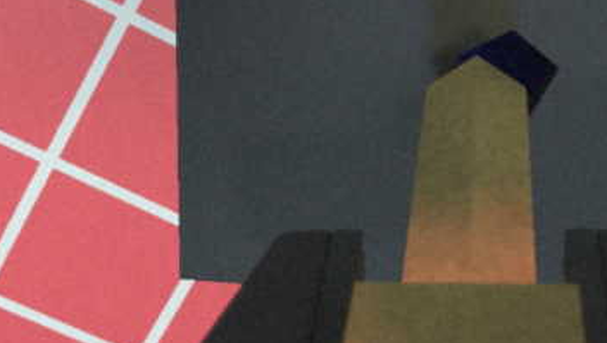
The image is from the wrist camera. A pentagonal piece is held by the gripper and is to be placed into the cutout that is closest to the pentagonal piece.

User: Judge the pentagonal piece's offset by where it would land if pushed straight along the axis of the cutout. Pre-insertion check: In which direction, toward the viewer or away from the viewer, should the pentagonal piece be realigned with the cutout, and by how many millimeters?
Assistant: Toward the viewer, 0.9 mm
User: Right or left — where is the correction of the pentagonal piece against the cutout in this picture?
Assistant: Right
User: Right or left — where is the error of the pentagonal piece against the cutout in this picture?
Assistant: Left
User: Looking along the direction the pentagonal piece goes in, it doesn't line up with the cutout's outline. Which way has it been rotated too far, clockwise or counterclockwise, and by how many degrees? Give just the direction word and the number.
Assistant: counterclockwise 7
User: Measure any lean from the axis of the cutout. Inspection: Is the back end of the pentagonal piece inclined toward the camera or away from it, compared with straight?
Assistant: The back end is inclined 2° toward the camera.
